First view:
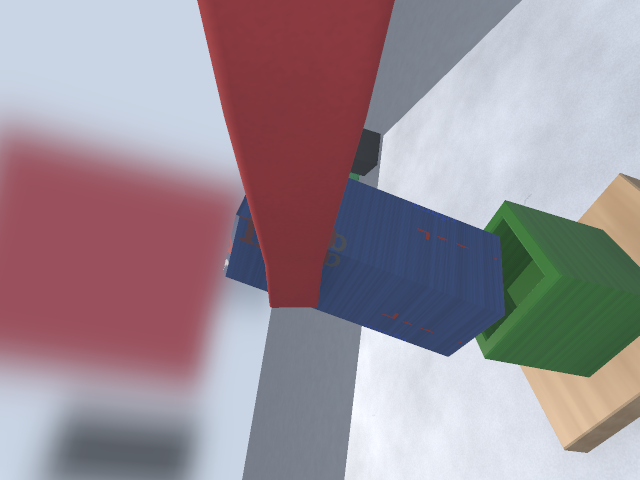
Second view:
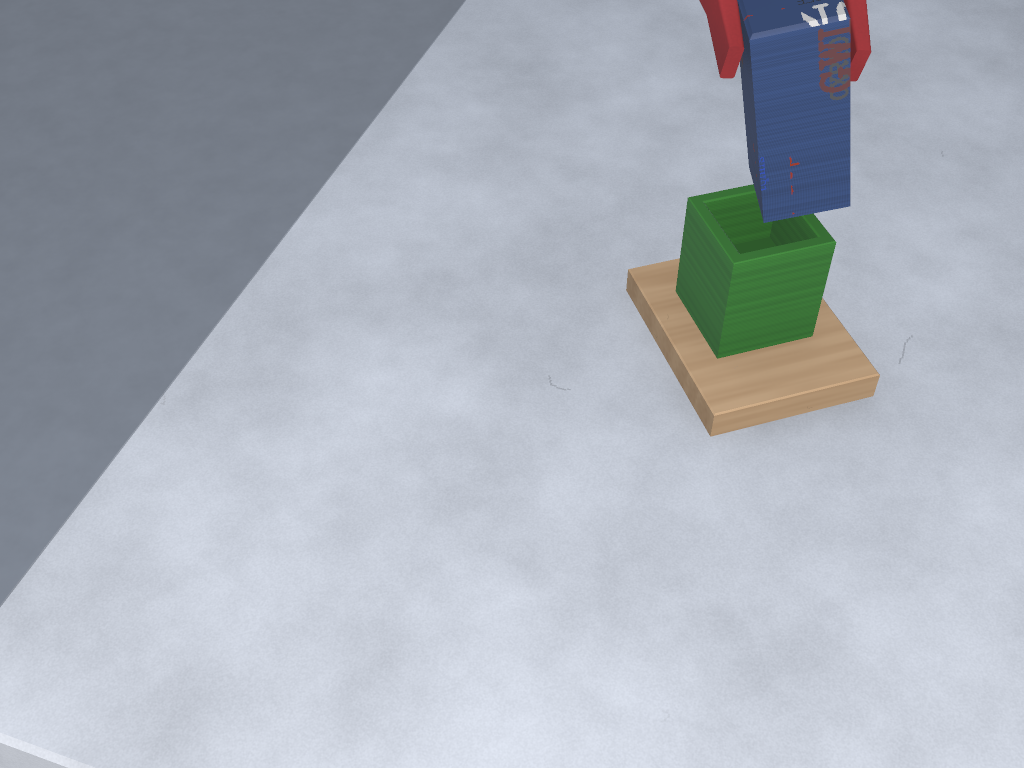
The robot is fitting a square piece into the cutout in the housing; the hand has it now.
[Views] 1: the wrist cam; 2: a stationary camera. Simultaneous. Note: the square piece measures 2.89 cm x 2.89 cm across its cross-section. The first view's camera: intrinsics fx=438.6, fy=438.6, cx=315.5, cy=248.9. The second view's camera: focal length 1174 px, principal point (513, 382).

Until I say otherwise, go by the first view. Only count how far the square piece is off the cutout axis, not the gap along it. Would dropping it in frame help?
No

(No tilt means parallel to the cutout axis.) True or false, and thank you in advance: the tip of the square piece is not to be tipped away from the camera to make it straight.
False

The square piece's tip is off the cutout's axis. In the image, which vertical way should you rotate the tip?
Up

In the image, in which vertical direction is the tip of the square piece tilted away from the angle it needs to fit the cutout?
Down

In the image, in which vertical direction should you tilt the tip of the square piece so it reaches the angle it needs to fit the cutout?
Up

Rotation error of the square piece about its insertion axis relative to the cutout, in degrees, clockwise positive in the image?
+15

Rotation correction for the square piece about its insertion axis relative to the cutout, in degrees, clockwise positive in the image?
-15

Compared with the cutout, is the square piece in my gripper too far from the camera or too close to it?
It's too close to the camera.

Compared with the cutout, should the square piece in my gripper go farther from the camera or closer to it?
It should go farther from the camera.

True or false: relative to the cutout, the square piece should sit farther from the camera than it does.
True
